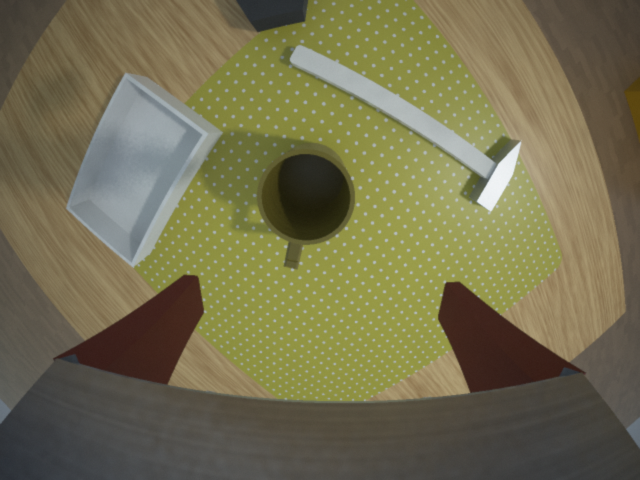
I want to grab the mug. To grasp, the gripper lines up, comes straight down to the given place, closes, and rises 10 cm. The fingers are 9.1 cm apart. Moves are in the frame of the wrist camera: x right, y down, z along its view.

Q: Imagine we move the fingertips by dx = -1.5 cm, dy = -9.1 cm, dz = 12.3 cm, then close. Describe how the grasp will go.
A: It slips out as the fingers close.

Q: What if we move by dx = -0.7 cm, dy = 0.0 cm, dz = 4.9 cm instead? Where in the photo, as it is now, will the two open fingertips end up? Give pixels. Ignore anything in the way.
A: (222, 278) and (394, 283)

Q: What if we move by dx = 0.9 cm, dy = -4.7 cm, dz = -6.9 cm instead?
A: (118, 91) and (595, 119)
